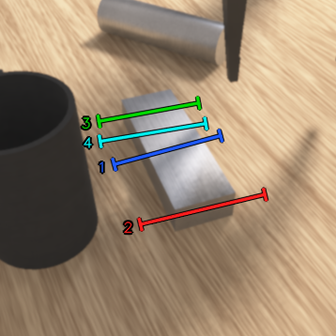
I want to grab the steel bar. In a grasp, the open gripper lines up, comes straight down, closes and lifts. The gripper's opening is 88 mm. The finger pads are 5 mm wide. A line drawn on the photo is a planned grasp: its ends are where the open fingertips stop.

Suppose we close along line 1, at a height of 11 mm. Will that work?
Yes.
